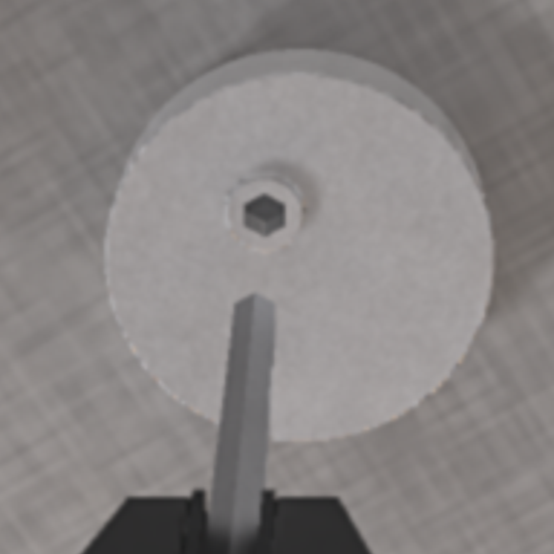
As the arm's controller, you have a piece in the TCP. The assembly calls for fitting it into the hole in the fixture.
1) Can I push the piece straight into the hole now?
Yes. It's lined up and straight, so guide it straight in.

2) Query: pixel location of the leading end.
(255, 313)

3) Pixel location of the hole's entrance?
(264, 215)

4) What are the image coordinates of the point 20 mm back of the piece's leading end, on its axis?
(248, 392)

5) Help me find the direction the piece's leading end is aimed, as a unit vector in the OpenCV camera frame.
[0.00, -0.37, 0.93]

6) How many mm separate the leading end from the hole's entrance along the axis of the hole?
32.0 mm

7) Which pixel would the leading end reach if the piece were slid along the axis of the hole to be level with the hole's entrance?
(264, 214)

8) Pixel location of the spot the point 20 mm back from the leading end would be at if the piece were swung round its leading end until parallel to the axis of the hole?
(248, 392)

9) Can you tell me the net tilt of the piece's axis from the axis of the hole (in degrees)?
0
